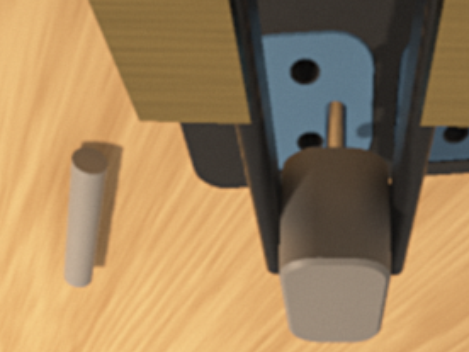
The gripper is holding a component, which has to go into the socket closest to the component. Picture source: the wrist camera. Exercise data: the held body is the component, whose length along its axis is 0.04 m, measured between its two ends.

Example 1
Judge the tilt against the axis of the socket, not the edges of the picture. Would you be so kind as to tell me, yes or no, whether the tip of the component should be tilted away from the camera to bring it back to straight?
Yes
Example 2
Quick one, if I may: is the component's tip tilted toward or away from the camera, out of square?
Toward
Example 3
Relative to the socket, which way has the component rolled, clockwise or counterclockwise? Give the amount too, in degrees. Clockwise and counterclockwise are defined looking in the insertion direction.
clockwise, 1°
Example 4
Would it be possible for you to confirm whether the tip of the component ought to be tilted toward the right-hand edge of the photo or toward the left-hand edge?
It ought to be tilted toward the left-hand edge.
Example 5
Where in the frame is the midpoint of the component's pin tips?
(335, 137)
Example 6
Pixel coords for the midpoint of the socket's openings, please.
(307, 109)
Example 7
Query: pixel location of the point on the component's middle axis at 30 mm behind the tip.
(335, 265)
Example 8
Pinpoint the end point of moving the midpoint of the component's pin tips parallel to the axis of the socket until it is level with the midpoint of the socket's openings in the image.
(332, 104)
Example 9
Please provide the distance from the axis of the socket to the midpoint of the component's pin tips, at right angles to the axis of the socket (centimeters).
0.56 cm
